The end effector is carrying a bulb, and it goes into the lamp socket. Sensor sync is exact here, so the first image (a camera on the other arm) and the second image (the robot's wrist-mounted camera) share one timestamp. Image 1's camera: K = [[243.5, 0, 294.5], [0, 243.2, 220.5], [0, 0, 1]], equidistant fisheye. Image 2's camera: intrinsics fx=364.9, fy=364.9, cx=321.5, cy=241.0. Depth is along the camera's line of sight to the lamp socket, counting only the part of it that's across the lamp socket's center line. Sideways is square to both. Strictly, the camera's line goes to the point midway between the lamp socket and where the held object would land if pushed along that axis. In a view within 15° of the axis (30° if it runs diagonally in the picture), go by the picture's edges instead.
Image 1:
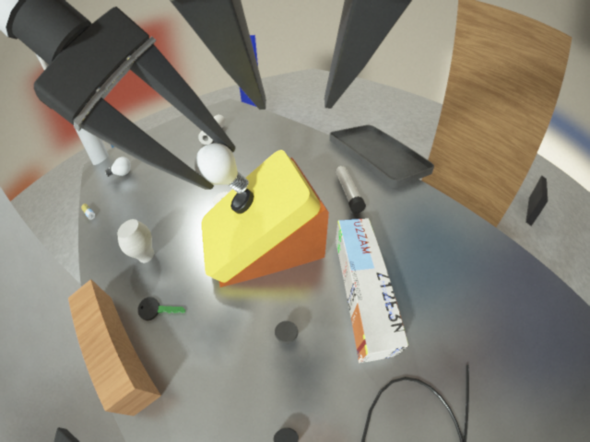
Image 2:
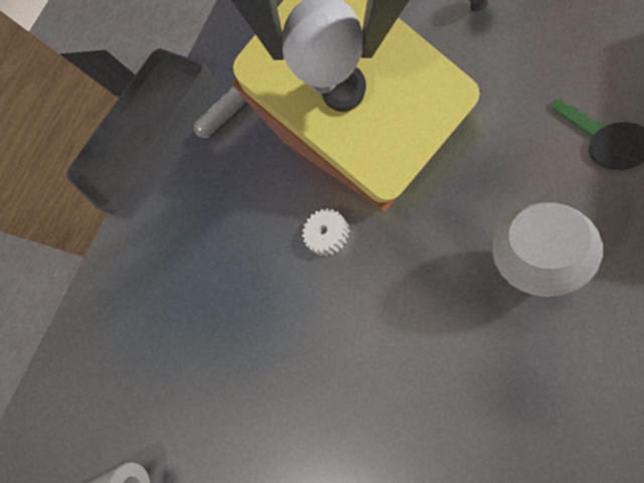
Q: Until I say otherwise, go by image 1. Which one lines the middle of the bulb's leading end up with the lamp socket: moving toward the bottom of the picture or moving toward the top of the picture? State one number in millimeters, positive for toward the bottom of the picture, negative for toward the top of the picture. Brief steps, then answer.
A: Leading end at (242, 186), lamp socket at (239, 199)
Gap along the axis ≈ 4.8 mm
Pushed straight in, it lands at (246, 189)
Its miss has a component of 11.9 px toward the top of the picture
Scale that way ≈ 0.99 px/mm
Offset = 11.9 / 0.99 = 12.0 mm
Answer: 12.0
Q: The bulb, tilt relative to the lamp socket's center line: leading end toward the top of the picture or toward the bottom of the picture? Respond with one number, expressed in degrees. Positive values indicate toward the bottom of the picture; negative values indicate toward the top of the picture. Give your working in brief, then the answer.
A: Leading end at (242, 186)
50 mm back along its center line: (206, 156)
If it were straight, that would be at (206, 156)
The difference has a component of 0.0 px toward the top of the picture
At about 1.12 px/mm, that's 0.0 / 1.12 = 0.0 mm
Its rear end leans asin(0.0 / 50) = 0° that way
Answer: 0
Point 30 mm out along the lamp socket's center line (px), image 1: (218, 183)
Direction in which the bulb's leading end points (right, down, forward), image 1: [0.54, 0.46, 0.71]
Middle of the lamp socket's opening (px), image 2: (343, 85)
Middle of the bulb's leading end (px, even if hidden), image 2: (322, 79)
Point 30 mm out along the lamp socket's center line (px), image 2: (346, 60)
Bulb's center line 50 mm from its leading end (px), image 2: (322, 30)
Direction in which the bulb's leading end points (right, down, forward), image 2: [0.01, -0.01, 1.00]
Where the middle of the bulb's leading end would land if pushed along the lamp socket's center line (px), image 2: (323, 82)
